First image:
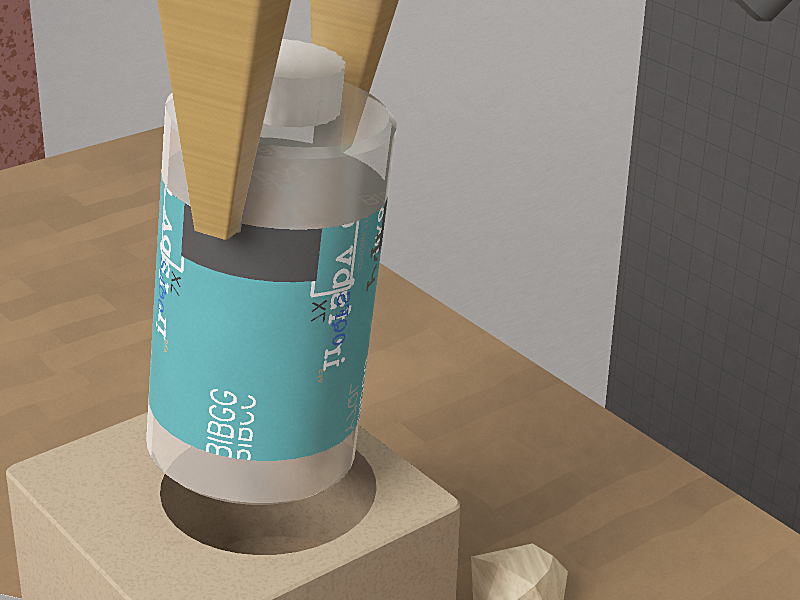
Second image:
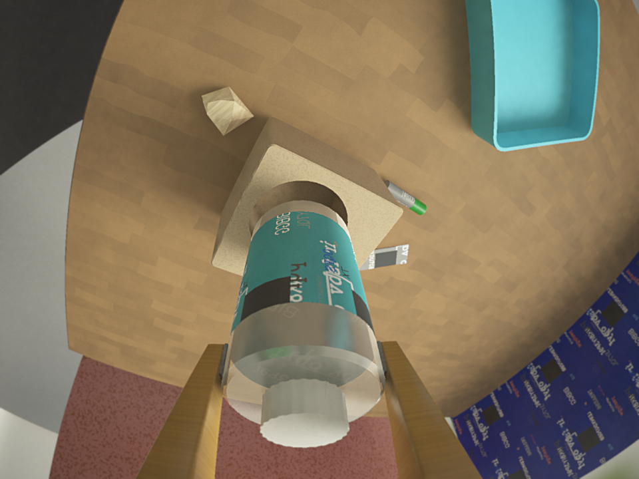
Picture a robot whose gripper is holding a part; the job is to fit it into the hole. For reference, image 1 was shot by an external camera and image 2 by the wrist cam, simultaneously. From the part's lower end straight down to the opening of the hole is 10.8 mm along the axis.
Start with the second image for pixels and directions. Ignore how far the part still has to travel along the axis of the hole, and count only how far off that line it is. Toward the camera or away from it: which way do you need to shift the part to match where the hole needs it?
Toward
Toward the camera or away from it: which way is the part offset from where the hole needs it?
Away
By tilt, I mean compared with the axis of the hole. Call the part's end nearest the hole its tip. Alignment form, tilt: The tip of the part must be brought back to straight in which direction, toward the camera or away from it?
The tip must be brought back 5° toward the camera.
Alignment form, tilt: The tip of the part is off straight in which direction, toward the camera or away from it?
The tip is off straight by 5° away from the camera.
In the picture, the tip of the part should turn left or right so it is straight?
left
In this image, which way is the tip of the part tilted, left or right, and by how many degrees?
Right, 4 degrees
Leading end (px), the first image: (250,449)
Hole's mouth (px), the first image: (268,486)
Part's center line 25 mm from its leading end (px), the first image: (258,368)
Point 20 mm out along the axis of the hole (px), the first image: (267,425)
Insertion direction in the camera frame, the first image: [-0.02, 0.86, 0.50]
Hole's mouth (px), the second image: (299,225)
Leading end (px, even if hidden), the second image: (300,243)
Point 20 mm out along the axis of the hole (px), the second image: (302,246)
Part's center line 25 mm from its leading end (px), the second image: (301,270)
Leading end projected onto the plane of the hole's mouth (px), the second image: (299,232)
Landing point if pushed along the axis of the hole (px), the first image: (252,481)
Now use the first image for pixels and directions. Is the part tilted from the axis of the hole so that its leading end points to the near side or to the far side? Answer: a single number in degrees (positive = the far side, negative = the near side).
-2
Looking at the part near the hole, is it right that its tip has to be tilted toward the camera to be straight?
No
